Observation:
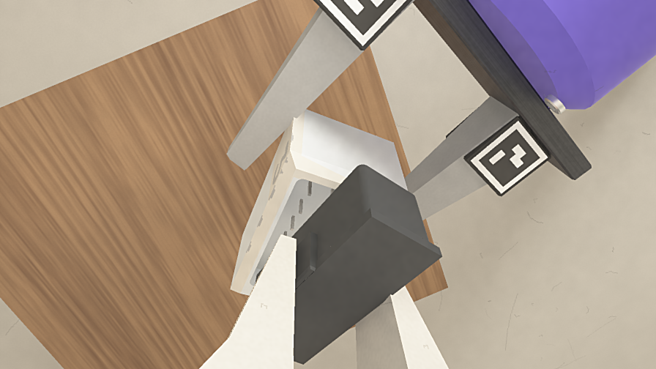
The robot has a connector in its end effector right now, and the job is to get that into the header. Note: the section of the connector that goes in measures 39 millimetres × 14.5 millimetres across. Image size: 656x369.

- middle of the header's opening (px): (298, 244)
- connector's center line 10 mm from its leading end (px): (330, 276)
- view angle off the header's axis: 45 degrees
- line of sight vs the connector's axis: 45 degrees
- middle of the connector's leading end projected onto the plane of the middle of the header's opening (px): (328, 206)
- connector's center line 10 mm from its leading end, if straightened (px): (330, 276)
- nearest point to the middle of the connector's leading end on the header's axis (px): (296, 279)

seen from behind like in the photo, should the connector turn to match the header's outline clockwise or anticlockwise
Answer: anticlockwise

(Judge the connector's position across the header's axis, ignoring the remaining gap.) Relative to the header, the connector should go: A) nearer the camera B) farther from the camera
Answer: B

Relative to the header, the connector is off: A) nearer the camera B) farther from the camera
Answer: A

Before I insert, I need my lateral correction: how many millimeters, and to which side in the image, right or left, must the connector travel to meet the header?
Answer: 7 mm, left

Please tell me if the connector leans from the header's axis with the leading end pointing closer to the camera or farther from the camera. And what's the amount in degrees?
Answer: 0 degrees

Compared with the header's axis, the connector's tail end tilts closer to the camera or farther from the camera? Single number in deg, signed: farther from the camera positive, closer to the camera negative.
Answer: 0

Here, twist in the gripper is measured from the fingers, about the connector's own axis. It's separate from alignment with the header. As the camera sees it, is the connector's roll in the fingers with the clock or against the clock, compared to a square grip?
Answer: with the clock

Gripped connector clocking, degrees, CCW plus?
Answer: -12°
